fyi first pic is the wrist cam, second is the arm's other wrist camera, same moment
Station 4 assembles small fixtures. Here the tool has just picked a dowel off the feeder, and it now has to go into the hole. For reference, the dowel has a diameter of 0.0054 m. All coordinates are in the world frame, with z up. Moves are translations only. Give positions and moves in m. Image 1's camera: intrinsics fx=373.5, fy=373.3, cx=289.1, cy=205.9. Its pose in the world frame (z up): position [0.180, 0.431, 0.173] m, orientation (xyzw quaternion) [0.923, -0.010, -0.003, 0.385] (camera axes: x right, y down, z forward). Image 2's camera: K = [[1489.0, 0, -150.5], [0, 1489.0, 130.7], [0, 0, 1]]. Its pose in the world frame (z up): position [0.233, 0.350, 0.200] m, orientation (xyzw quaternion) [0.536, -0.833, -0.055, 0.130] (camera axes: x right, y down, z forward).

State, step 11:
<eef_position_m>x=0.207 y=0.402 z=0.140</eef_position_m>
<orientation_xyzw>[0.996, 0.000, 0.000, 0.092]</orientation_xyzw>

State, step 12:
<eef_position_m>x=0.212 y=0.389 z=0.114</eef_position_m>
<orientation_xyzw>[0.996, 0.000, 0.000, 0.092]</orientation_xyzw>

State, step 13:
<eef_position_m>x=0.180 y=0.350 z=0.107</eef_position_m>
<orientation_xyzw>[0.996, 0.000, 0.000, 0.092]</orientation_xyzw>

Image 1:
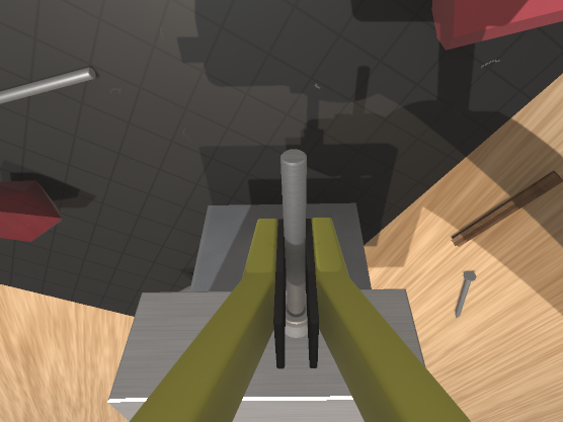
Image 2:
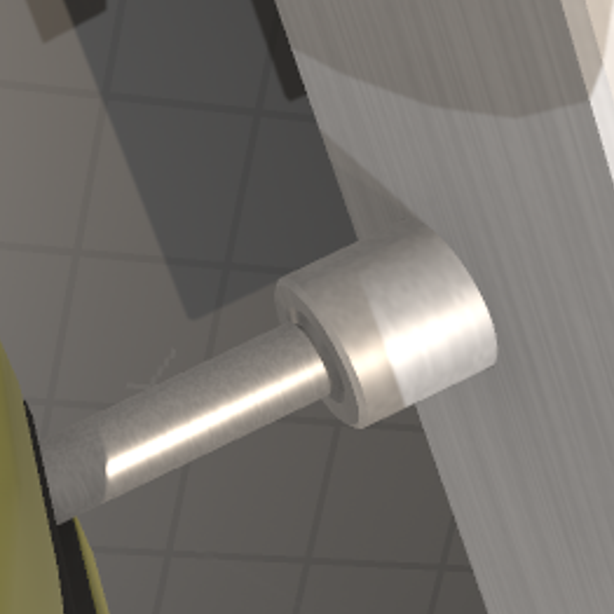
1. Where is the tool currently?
x=0.180 y=0.350 z=0.107
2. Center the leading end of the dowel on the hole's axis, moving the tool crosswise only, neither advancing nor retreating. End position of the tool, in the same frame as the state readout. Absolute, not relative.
x=0.180 y=0.350 z=0.107
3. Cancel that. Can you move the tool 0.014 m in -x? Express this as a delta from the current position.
x=-0.014 y=0.000 z=0.000
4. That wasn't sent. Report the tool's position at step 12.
x=0.212 y=0.389 z=0.114
